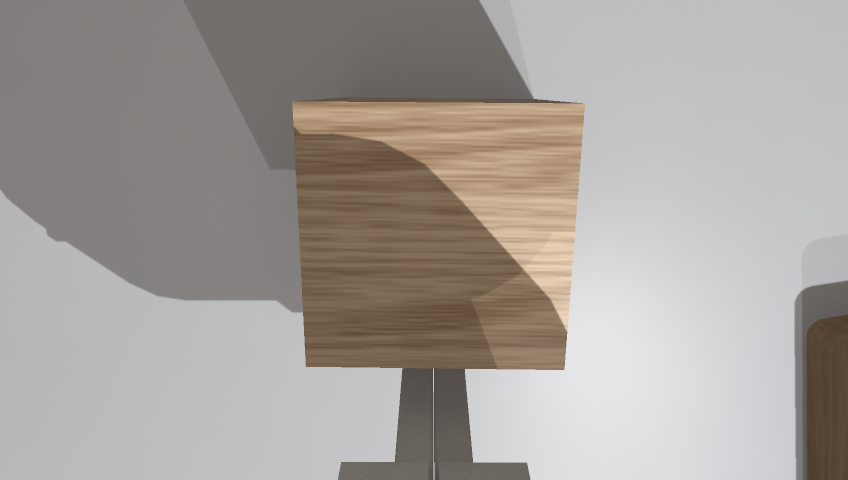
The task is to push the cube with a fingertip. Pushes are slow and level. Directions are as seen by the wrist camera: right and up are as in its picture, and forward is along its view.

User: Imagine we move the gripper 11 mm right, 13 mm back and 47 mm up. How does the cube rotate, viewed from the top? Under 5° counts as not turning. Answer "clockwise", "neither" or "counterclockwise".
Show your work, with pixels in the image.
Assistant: The push goes from (433, 361) to (471, 207).
In the image, it goes mostly up.
The center of mass is at (435, 214). Projected to the push's height, it's at (435, 202).
The push's line passes right of the center of mass.
Pushing up, right of the center of mass, turns it counterclockwise.
Answer: counterclockwise
